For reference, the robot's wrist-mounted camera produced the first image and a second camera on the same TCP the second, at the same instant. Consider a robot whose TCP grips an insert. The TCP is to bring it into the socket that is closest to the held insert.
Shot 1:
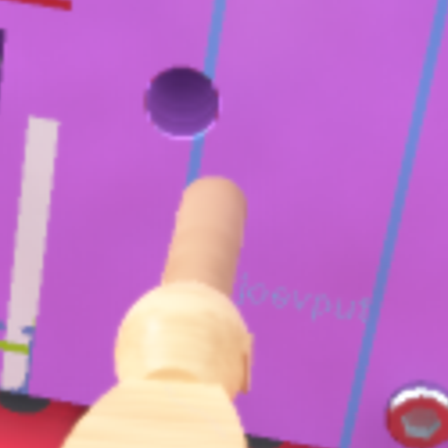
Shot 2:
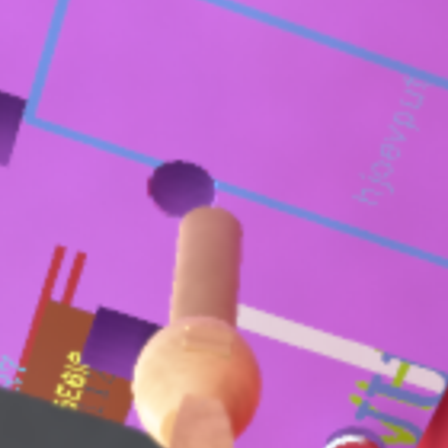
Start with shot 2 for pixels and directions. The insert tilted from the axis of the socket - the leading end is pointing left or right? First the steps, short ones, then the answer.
Leading end at (211, 230)
20 mm back along its center line: (198, 377)
If it were straight, that would be at (174, 371)
The difference has a component of 24.7 px right
At about 13.4 px/mm, that's 24.7 / 13.4 = 1.8 mm
Its back end leans asin(1.8 / 20) = 5° that way, so its leading end points left
Answer: Left
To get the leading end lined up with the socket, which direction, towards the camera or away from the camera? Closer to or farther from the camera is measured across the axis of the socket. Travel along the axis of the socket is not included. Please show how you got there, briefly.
Shot 2: leading end at (211, 230), socket at (182, 190)
Shot 1: leading end at (214, 204), socket at (181, 103)
Let g be the gap along the axis, d the offset away from shot 2's camera, and s the offset to the right in shot 2
s ≈ 3.3 mm
In shot 2 it looks 2.6 mm out along the axis: 0.54 g + 0.84 d - 0.02 s = 2.6
In shot 1 it looks 4.8 mm across the axis (right is positive): -0.98 d + 0.2 s = 4.8
Solving: g = 11.5 mm, d = -4.2 mm
Answer: Away
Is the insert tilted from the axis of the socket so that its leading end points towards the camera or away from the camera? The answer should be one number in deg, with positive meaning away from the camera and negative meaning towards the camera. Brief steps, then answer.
If it were straight, the insert would be seen about 33° from end-on
It's seen about 34° from end-on
Its back end leans 34 - 33 = 1° away from the camera, so its leading end points towards the camera
Answer: -1
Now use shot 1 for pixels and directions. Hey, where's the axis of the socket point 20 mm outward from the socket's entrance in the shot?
(151, 206)
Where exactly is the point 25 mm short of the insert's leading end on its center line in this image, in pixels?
(175, 386)
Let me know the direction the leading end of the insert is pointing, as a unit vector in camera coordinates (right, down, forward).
[0.15, -0.65, 0.75]
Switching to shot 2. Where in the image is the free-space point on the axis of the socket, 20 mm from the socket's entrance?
(145, 316)
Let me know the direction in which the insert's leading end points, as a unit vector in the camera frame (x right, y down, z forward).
[-0.08, -0.60, 0.80]
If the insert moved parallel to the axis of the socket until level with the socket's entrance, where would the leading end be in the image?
(228, 162)
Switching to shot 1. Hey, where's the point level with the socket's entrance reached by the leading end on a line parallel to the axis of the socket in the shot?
(229, 146)
